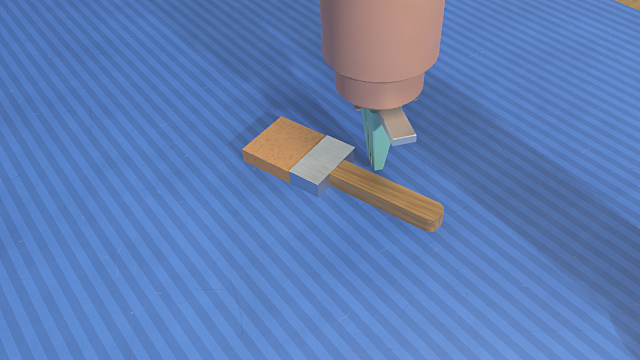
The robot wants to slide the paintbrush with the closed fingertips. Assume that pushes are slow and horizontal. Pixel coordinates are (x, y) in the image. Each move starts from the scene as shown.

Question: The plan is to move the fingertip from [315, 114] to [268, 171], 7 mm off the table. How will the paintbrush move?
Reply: It slides, and turns counterclockwise by about 35° (seen from above).

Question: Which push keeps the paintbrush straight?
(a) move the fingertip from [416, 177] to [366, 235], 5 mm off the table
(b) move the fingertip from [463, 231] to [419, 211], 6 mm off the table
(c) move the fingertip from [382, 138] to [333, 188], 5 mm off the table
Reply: (b)

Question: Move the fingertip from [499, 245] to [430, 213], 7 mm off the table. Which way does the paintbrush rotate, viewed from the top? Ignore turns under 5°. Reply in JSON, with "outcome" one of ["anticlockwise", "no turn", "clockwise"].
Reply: {"outcome": "no turn"}

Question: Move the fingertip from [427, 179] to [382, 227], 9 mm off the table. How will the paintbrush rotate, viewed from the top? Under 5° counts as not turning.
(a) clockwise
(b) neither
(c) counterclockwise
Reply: a

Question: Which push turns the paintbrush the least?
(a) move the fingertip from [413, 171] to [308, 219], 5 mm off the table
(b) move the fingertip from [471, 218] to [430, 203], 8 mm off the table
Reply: (b)

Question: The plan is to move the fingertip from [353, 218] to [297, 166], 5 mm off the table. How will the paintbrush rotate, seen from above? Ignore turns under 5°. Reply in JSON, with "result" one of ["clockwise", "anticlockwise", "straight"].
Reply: {"result": "clockwise"}

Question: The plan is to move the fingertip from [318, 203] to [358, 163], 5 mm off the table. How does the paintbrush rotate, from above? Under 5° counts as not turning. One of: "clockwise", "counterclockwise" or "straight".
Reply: counterclockwise

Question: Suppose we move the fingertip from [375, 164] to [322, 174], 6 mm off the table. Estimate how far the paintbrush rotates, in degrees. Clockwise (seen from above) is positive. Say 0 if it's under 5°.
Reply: 10
